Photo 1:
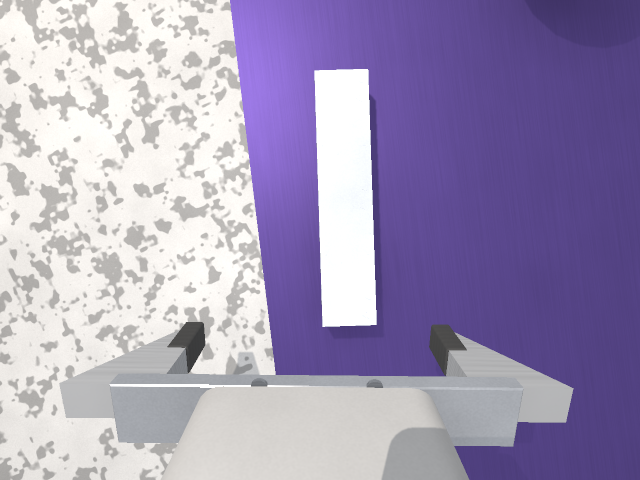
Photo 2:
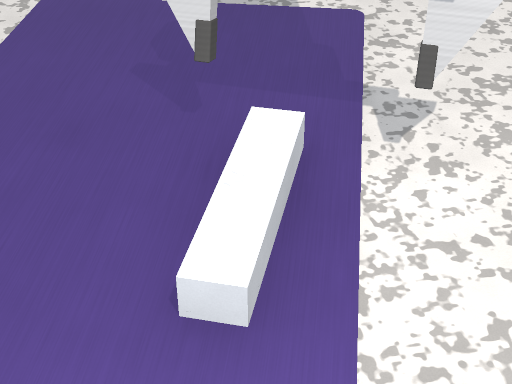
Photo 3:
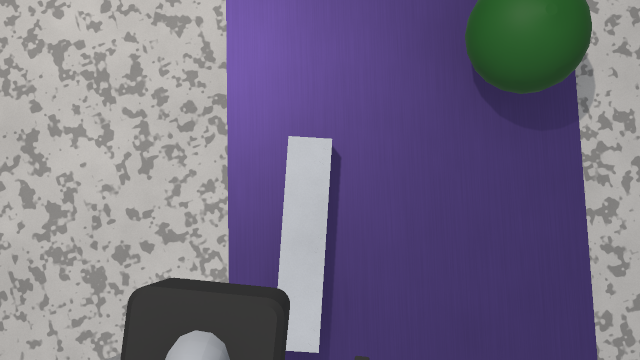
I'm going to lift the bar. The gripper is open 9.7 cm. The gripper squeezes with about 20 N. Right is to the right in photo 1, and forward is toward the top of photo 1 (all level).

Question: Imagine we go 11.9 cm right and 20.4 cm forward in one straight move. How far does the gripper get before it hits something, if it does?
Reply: About 18.7 cm
